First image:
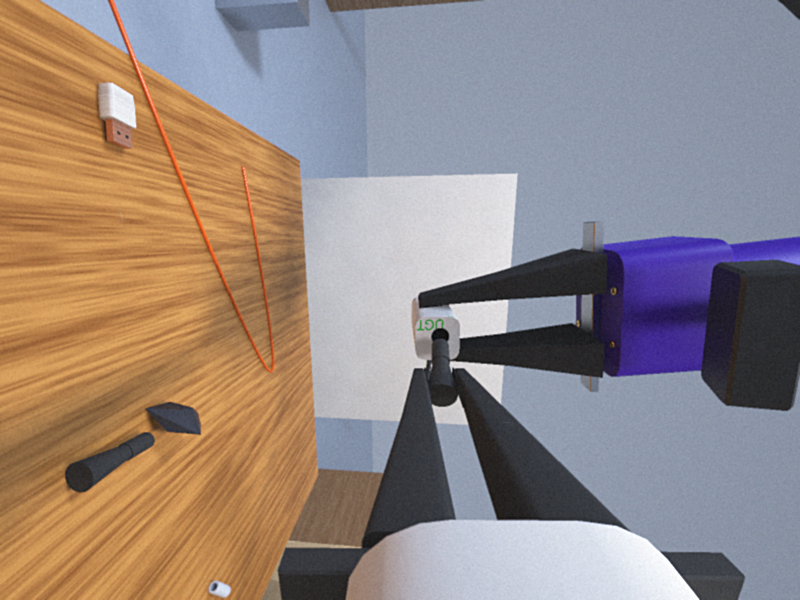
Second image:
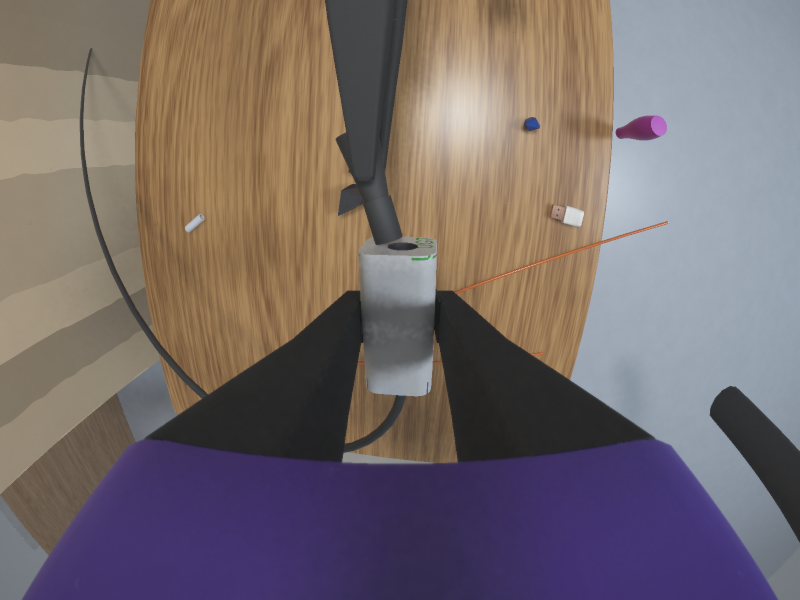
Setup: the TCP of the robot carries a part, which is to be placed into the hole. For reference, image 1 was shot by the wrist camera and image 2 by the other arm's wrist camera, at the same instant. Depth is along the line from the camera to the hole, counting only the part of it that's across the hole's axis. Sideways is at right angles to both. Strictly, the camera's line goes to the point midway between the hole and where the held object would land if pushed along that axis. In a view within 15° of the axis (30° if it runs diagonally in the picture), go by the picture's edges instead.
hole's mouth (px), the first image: [440, 336]
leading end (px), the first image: [440, 345]
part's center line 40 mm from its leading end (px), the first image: [441, 392]
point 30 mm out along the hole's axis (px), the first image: [447, 355]
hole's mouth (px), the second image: [402, 246]
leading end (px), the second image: [389, 240]
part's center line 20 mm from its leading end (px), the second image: [373, 189]
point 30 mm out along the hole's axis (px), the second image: [402, 165]
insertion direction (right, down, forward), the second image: [0.01, 0.91, 0.40]
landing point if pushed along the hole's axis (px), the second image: [389, 245]
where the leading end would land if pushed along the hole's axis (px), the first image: [439, 344]

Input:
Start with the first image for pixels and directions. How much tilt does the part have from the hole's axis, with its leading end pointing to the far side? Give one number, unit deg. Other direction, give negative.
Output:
-14

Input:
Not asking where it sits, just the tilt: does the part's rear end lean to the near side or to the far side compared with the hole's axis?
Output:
far side

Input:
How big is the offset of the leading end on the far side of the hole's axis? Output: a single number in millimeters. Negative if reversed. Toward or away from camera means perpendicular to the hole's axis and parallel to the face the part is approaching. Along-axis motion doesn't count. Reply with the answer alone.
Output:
+5

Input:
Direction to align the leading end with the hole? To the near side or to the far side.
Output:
near side

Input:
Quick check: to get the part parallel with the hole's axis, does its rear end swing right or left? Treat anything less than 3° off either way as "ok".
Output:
right

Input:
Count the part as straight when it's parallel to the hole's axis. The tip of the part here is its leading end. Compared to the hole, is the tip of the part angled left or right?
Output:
Right.

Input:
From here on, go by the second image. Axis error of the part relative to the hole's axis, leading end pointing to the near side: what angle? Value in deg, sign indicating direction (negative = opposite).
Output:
+7
